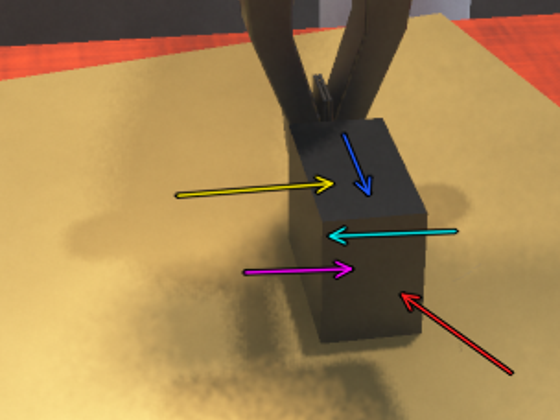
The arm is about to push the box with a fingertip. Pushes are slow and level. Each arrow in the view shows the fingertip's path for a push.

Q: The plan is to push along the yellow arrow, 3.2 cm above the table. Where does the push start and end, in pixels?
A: From [177, 195] to [331, 183]

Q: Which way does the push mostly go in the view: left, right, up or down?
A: right

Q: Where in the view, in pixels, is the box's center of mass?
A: [352, 226]

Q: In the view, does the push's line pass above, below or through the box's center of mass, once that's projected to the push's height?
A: Above it

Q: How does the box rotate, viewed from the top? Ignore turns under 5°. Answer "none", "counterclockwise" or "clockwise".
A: clockwise
